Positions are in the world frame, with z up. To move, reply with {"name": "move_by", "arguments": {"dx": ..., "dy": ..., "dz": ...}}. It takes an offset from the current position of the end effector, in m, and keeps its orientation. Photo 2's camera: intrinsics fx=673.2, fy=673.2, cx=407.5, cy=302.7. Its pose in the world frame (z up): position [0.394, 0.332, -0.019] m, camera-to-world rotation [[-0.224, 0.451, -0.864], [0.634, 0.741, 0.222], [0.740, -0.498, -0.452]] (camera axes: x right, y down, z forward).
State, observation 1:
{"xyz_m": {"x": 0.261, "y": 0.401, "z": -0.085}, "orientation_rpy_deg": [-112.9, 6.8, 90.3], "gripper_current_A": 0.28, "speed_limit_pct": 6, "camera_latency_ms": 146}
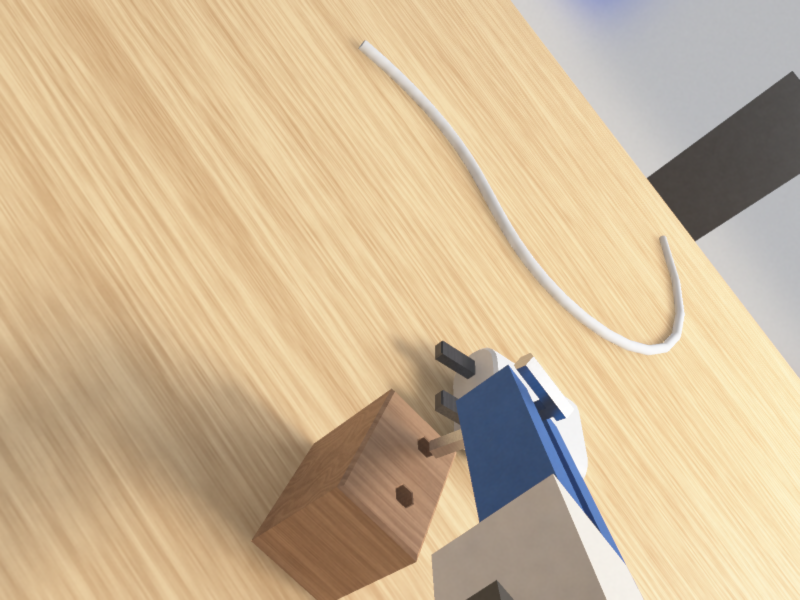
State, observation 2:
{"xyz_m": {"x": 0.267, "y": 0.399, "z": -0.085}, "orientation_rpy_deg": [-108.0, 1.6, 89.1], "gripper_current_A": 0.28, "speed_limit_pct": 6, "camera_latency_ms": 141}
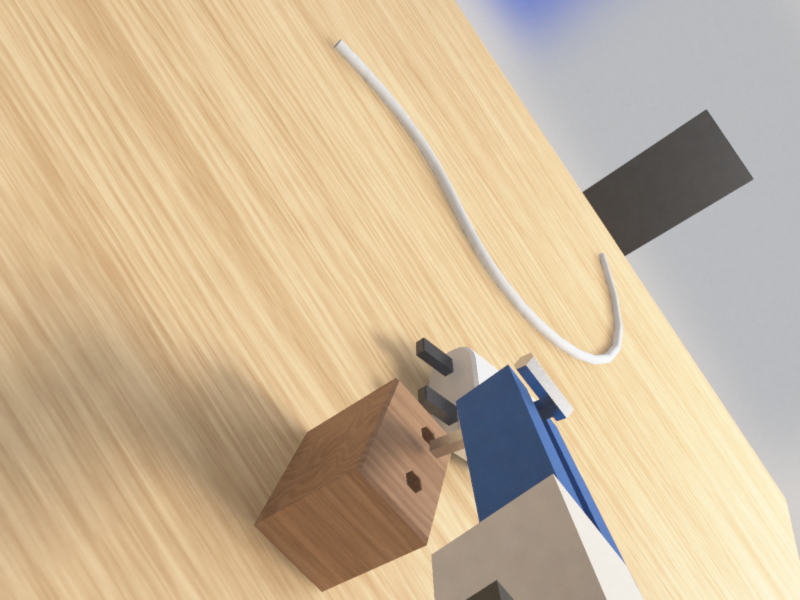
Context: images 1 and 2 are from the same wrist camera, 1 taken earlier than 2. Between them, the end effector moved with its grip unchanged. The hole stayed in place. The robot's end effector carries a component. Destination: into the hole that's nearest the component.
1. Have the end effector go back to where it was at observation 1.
{"name": "move_by", "arguments": {"dx": -0.006, "dy": 0.002, "dz": 0.000}}
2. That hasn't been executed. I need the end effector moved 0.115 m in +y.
{"name": "move_by", "arguments": {"dx": 0.000, "dy": 0.115, "dz": 0.000}}
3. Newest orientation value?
[-108.0, 1.6, 89.1]
